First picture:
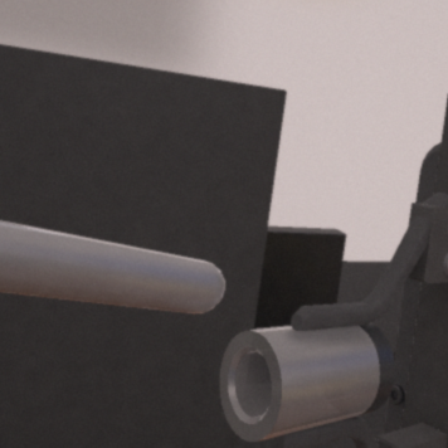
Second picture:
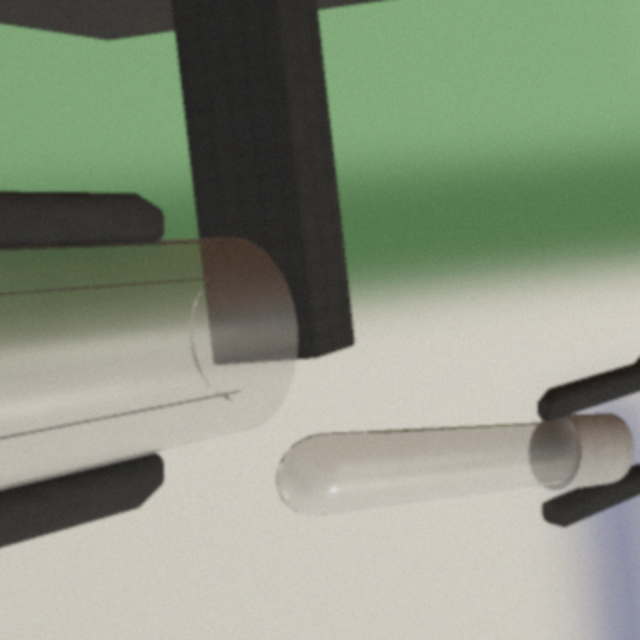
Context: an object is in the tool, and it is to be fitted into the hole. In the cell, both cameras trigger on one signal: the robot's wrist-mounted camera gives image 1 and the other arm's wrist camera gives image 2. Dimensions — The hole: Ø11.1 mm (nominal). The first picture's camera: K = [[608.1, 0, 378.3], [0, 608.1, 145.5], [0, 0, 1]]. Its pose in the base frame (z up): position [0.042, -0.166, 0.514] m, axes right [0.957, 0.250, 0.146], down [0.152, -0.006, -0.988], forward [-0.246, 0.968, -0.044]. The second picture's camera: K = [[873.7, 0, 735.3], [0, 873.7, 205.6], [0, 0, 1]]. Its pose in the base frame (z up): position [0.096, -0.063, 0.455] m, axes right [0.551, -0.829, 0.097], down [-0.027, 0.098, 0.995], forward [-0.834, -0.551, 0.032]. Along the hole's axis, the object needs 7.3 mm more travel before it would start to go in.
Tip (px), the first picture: (217, 289)
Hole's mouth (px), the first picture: (249, 384)
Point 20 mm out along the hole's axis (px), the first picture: (140, 403)
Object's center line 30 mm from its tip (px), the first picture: (45, 263)
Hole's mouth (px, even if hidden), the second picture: (234, 334)
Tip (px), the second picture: (282, 477)
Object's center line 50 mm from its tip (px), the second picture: (598, 448)
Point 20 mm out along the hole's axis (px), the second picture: (400, 311)
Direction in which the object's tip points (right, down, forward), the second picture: [-0.53, -0.17, -0.83]
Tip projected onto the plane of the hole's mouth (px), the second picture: (213, 498)
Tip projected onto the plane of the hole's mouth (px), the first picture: (252, 288)
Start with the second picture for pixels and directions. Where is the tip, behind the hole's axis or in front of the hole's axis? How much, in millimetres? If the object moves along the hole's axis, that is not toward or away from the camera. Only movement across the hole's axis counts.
Behind, 7.0 mm
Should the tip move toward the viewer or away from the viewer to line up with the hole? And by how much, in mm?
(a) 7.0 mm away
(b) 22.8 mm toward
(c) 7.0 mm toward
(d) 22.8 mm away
c
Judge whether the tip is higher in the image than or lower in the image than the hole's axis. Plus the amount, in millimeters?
Lower, 14.9 mm
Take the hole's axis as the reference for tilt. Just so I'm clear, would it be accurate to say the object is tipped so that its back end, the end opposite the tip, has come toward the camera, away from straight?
Yes
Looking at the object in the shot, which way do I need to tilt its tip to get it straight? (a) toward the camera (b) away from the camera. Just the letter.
a
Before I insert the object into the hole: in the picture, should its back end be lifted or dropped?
Lifted
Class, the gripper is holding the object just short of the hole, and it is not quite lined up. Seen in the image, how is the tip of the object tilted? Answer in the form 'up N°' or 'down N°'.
up 11°
